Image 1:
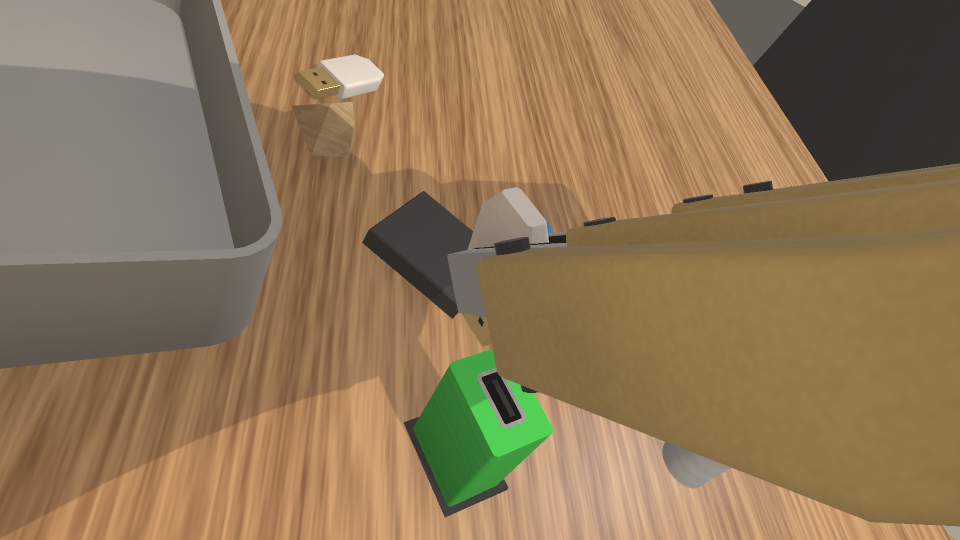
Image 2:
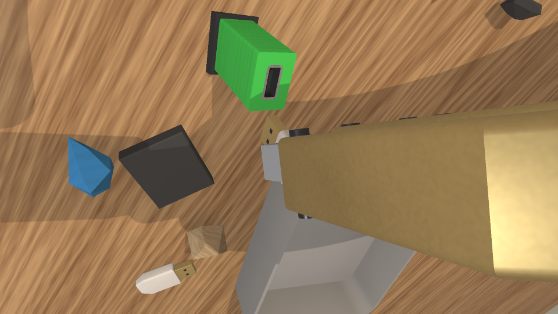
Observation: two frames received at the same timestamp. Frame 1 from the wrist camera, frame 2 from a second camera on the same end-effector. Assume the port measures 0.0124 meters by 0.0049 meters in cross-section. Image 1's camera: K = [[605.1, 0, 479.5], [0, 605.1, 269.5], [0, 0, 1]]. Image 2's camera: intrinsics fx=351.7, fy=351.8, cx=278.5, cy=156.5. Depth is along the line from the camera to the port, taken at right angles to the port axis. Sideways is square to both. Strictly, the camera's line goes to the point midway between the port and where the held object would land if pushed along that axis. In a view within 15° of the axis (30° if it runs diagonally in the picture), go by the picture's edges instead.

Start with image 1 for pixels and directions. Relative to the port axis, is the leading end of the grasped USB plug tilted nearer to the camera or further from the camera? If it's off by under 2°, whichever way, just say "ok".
Nearer
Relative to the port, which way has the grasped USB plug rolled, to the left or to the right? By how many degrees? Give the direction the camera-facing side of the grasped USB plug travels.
0°
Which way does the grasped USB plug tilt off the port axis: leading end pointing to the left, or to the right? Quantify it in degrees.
Right, 7°
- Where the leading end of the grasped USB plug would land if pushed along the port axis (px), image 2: (262, 120)
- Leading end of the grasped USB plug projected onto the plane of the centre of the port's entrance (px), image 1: (471, 335)
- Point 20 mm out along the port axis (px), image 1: (533, 357)
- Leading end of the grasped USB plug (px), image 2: (268, 126)
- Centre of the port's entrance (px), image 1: (501, 397)
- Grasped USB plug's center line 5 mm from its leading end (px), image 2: (273, 134)
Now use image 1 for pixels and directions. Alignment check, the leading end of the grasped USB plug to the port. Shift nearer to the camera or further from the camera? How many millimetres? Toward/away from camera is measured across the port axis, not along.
Nearer, 9 mm
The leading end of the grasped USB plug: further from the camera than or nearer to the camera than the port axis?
Further
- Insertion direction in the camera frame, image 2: [-0.47, -0.58, 0.67]
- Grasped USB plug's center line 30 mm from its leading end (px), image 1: (512, 235)
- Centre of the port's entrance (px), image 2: (272, 82)
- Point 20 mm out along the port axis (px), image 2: (298, 107)
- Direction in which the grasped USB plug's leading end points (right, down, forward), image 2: [-0.44, -0.67, 0.59]
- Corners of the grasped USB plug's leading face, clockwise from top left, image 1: (458, 309), (474, 304), (498, 342), (482, 347)
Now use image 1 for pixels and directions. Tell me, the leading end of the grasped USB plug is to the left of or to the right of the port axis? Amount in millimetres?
Left, 14 mm
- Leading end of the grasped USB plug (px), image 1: (477, 325)
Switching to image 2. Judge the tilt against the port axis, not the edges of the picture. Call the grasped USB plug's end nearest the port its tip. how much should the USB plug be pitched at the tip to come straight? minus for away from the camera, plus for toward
-5°
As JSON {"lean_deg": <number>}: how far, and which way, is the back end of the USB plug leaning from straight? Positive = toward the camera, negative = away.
{"lean_deg": -5}
